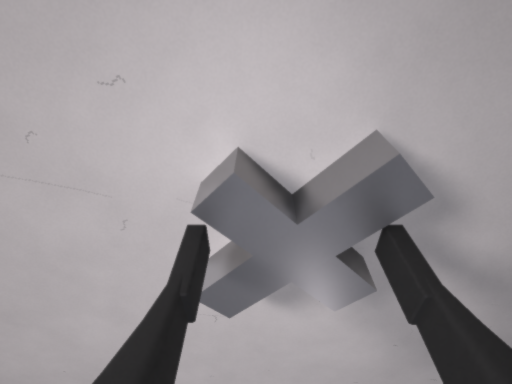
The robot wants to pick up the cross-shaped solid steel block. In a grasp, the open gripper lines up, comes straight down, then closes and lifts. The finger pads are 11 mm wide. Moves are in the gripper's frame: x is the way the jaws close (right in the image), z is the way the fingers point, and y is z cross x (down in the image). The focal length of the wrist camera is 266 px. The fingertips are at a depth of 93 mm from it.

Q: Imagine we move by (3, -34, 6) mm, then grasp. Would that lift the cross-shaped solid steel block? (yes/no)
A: no
